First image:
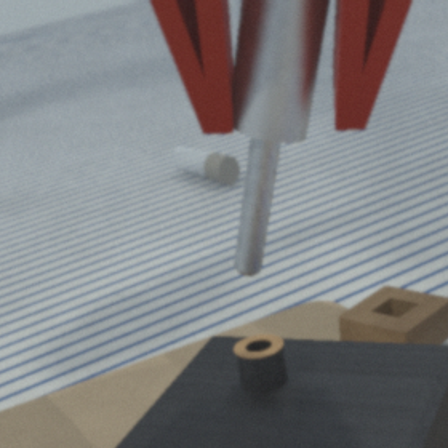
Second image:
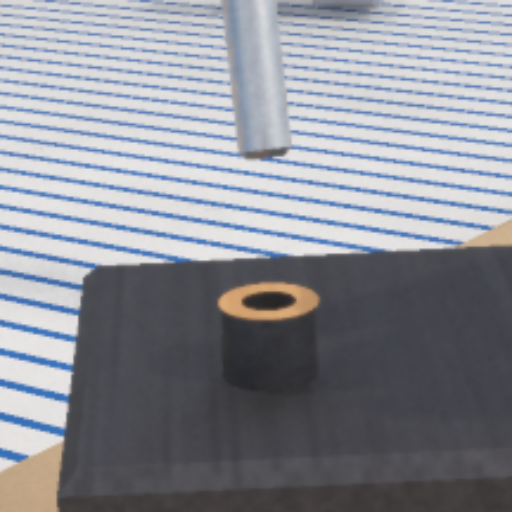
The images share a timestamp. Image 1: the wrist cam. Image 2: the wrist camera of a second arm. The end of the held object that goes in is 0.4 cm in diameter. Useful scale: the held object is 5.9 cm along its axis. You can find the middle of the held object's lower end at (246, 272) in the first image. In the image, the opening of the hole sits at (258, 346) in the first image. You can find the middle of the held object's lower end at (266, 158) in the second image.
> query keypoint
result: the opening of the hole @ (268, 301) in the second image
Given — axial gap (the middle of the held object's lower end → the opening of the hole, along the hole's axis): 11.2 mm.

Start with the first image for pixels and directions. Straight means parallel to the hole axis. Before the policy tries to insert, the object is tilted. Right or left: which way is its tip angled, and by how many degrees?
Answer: Left, 17 degrees
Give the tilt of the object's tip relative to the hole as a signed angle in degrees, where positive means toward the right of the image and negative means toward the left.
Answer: -17°
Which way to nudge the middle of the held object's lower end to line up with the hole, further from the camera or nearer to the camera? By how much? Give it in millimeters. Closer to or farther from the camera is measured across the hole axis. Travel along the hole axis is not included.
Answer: 0.1 mm further
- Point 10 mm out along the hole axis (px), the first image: (248, 280)
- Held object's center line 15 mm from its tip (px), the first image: (263, 155)
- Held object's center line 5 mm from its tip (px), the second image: (258, 89)
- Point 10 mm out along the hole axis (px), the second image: (265, 174)
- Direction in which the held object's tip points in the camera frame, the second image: [0.13, 0.97, 0.20]
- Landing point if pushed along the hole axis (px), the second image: (269, 301)
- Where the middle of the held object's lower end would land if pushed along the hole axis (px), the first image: (258, 346)
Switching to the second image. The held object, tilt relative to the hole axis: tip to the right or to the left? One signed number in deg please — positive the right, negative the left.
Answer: 5
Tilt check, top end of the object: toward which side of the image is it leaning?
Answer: Left
